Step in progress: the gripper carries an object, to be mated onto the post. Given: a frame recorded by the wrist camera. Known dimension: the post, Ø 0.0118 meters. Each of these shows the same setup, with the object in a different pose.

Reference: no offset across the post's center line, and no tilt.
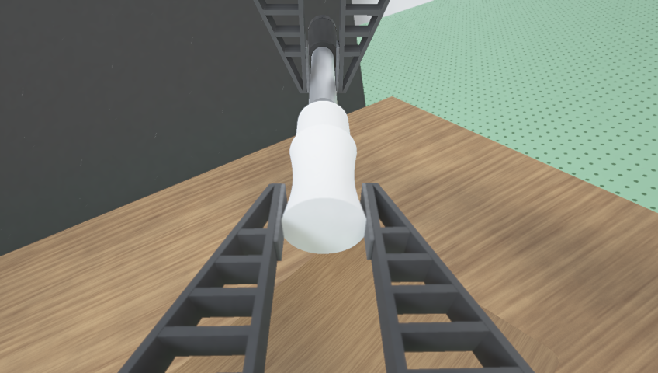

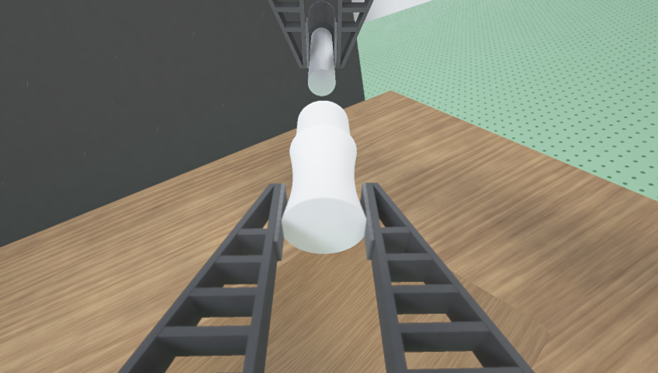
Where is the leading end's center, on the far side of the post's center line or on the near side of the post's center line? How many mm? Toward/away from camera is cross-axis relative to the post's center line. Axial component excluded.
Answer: far side, 4.9 mm
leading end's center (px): (323, 123)
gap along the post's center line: 24.6 mm

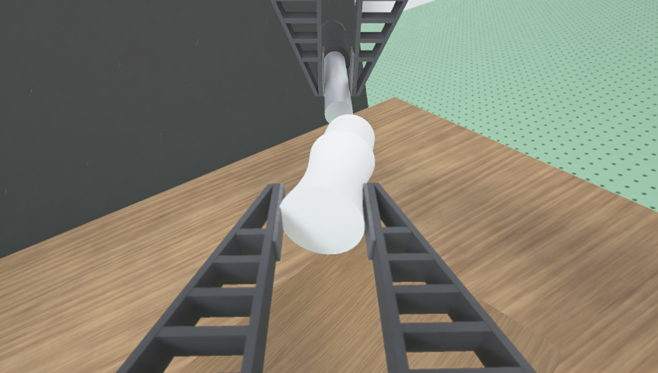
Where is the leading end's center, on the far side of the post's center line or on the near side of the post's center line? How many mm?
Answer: far side, 1.9 mm
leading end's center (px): (349, 137)
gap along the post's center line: 15.4 mm

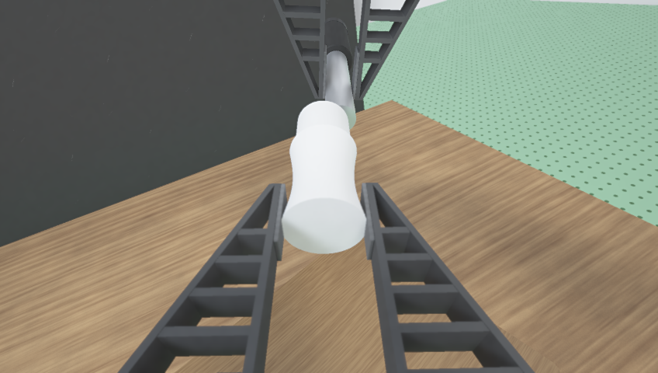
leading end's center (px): (323, 123)
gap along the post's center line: 2.9 mm

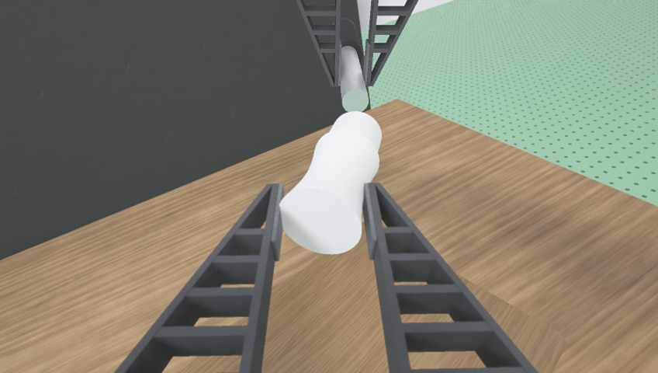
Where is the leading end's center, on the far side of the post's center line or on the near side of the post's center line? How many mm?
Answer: far side, 0.1 mm
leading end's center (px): (356, 134)
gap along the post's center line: 26.6 mm

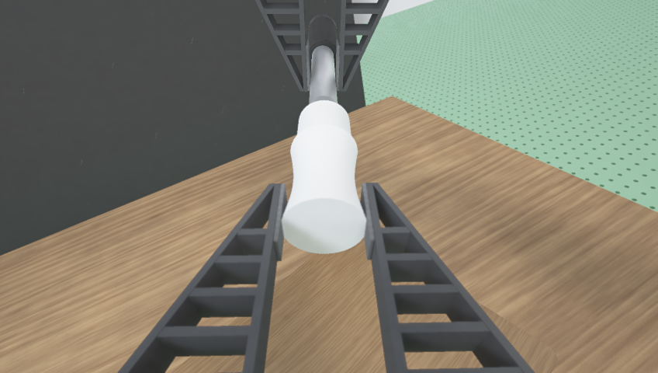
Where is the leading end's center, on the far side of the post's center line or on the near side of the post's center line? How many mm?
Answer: near side, 0.2 mm
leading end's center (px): (324, 123)
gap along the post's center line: 10.9 mm

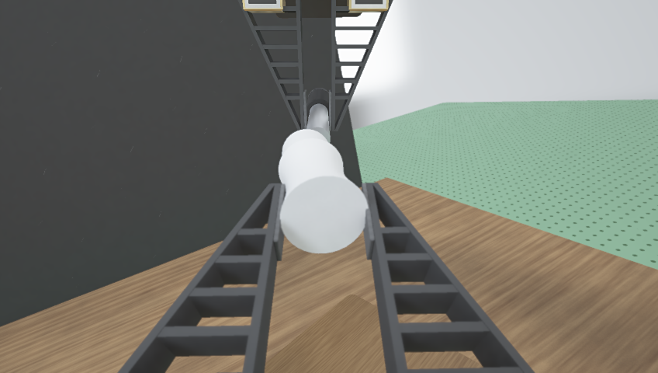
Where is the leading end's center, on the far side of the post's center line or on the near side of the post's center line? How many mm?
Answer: near side, 0.7 mm
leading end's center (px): (306, 152)
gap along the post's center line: 21.8 mm

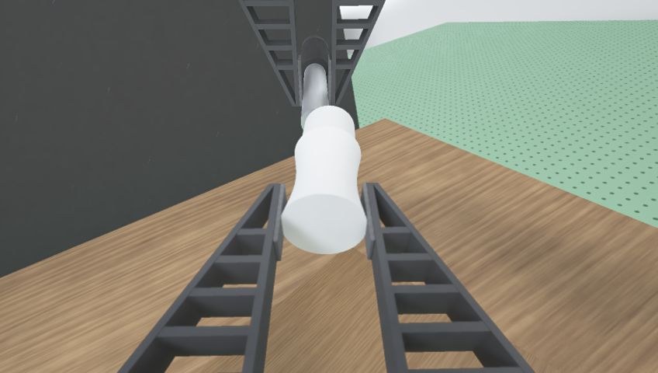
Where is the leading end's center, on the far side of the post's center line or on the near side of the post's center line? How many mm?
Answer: near side, 0.2 mm
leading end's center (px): (329, 128)
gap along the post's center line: 6.1 mm
